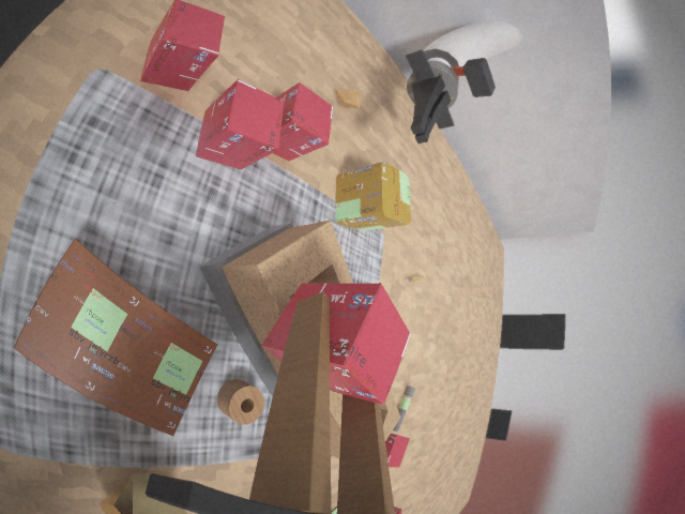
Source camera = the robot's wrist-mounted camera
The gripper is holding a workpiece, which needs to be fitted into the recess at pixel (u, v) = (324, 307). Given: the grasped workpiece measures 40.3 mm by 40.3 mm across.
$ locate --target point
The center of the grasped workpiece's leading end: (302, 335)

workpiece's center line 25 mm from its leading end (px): (338, 340)
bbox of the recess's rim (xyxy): [289, 263, 352, 353]
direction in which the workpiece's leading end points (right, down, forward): [-0.79, 0.06, 0.62]
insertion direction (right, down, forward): [-0.77, 0.06, 0.64]
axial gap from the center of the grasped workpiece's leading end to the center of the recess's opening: 0.92 cm
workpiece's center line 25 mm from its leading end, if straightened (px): (337, 341)
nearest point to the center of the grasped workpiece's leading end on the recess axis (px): (335, 308)
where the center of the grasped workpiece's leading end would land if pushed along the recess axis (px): (291, 332)
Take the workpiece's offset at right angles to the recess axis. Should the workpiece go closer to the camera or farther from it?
Farther
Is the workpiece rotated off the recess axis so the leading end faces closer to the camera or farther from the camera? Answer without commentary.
closer
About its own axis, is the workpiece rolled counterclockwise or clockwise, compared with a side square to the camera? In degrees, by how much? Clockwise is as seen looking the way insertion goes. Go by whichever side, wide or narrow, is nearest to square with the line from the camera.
27 degrees clockwise
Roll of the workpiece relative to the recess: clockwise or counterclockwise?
counterclockwise
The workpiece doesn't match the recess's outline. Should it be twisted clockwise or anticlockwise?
clockwise
